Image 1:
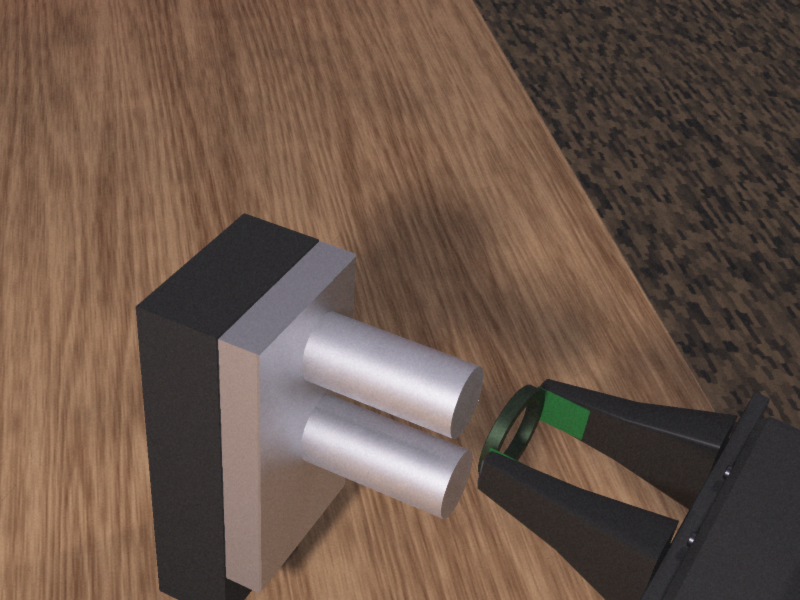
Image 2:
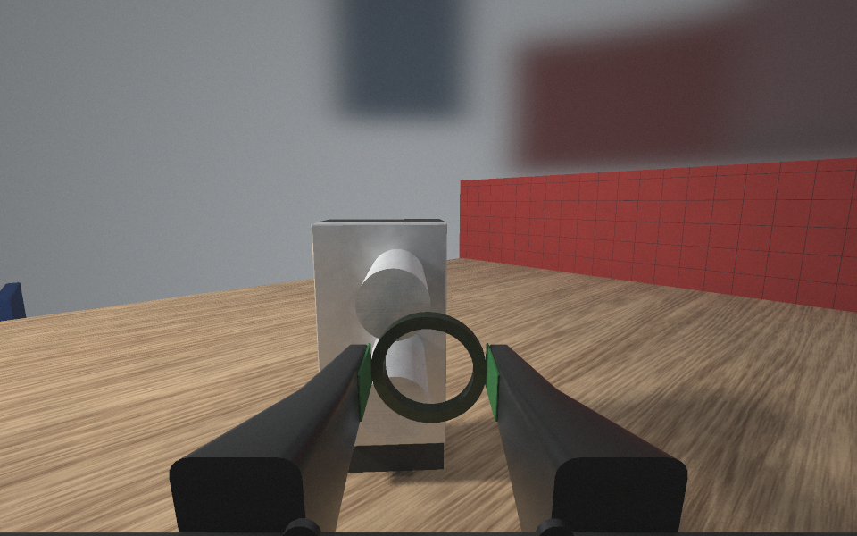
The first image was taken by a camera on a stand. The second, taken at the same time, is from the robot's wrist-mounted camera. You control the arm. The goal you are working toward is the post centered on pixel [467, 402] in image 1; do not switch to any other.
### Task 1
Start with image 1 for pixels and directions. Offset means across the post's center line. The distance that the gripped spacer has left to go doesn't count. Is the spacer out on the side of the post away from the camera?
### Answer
Yes

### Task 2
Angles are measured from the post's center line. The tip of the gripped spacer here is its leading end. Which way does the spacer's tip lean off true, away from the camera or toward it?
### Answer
Away

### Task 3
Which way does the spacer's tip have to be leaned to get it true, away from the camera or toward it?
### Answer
Toward

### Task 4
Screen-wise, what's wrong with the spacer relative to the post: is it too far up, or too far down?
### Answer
It's too far down on the screen.

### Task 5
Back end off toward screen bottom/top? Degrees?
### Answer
Toward screen bottom, 8°

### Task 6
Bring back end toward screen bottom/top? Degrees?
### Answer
Toward screen top, 8°

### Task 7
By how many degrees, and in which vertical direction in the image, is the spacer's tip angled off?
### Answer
8° up
